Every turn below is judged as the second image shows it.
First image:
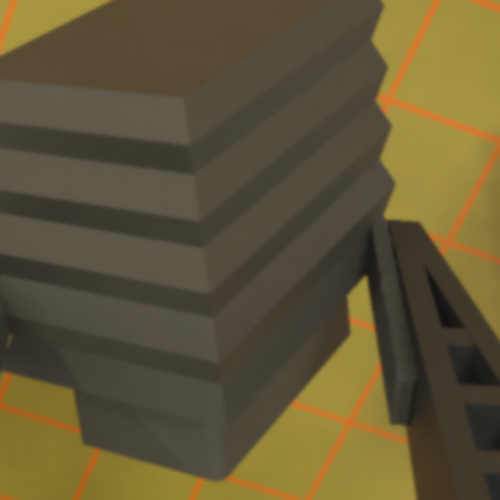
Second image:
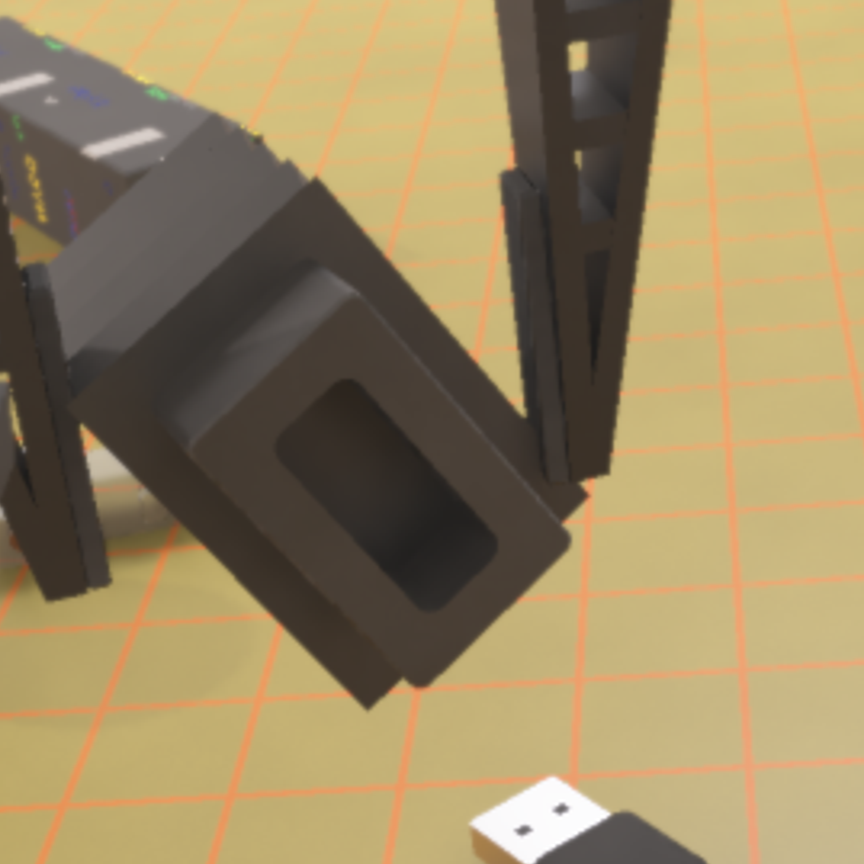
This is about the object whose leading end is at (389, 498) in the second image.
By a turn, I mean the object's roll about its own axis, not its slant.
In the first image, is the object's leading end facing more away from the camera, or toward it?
away
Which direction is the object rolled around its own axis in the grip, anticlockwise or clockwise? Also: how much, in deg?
30° anticlockwise
